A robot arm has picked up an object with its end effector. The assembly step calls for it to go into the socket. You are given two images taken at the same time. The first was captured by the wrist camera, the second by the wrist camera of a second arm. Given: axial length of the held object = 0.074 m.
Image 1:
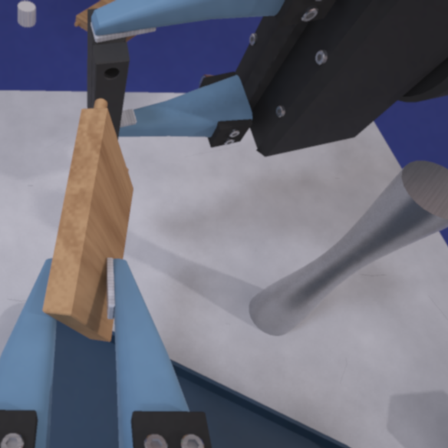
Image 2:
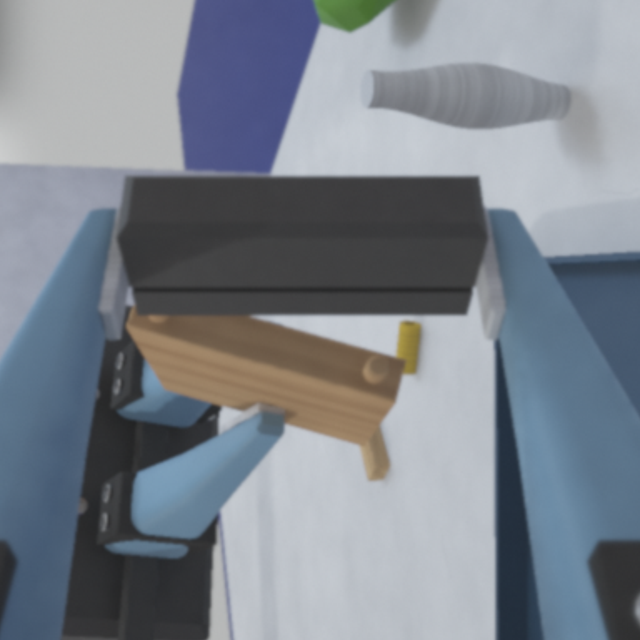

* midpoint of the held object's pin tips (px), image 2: (265, 334)
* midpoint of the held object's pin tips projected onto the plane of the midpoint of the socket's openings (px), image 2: (262, 284)
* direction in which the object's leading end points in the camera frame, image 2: [0.03, -0.33, -0.94]
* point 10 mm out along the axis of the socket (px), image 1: (111, 132)
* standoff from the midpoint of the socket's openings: 17.0 mm
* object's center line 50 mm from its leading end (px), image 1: (93, 263)
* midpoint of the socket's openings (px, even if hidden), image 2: (302, 286)
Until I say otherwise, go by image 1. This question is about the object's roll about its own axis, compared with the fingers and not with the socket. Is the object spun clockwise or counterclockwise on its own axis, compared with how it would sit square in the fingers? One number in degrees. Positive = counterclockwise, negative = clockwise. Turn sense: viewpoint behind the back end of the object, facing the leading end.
+15
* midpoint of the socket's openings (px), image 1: (108, 110)
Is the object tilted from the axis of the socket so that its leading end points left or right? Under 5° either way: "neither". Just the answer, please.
right
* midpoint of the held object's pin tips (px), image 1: (114, 138)
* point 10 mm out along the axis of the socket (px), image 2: (302, 317)
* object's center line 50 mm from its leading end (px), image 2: (267, 385)
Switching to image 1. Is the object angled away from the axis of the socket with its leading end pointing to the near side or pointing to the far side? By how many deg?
far side, 4°
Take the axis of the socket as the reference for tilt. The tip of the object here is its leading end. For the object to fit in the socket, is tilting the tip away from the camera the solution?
No
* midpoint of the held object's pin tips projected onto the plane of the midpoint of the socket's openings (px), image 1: (108, 99)
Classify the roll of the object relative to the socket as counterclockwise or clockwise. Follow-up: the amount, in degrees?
counterclockwise, 15°
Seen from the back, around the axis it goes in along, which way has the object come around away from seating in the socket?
Counterclockwise
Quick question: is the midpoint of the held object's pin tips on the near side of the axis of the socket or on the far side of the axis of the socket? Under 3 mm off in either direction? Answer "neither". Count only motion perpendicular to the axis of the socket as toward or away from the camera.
near side
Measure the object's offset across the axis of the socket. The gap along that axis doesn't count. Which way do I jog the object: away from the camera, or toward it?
away
